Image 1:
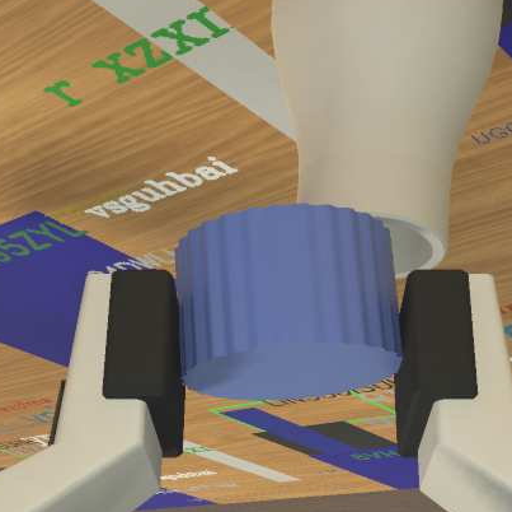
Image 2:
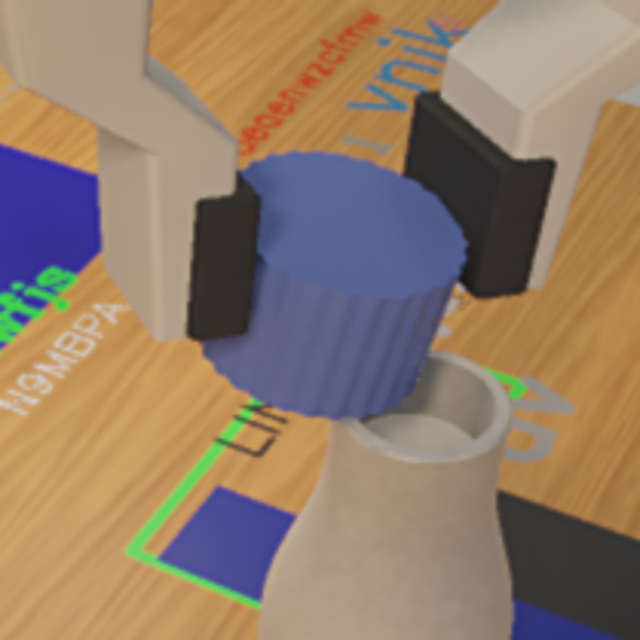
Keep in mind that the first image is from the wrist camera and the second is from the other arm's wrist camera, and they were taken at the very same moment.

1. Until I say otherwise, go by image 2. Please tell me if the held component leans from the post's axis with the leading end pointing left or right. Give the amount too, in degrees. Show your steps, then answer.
Leading end at (307, 342)
10 mm back along its center line: (329, 274)
If it were straight, that would be at (314, 273)
The difference has a component of 14.8 px right
At about 8.57 px/mm, that's 14.8 / 8.57 = 1.7 mm
Its back end leans asin(1.7 / 10) = 10° that way, so its leading end points left
Answer: 10 degrees left
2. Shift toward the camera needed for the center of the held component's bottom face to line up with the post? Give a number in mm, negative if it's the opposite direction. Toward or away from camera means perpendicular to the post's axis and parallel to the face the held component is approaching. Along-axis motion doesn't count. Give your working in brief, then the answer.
Image 2: leading end at (307, 342), post at (423, 401)
Image 1: leading end at (282, 248), post at (369, 249)
Let g be the gap along the axis, d the offset away from image 2's camera, and s the offset to the right in image 2
s ≈ -14.9 mm
In image 2 it looks 5.1 mm out along the axis: 0.78 g + 0.62 d + 0.03 s = 5.1
In image 1 it looks 0.5 mm out along the axis: 0.91 g - 0.36 d + 0.22 s = 0.5
Solving: g = 5.1 mm, d = 2.5 mm
Answer: 2.5
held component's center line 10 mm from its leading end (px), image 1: (288, 320)
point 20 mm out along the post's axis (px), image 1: (360, 384)
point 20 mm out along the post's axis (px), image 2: (447, 261)
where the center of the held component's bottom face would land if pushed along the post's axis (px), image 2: (303, 376)
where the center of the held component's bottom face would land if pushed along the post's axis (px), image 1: (286, 213)
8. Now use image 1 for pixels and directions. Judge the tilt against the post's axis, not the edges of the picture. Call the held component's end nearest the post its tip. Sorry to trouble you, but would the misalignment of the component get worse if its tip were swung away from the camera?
No
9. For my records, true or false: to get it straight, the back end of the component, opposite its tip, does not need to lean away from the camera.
True
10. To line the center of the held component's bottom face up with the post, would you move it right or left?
right
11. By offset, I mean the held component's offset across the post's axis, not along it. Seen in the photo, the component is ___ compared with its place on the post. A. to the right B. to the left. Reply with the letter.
B
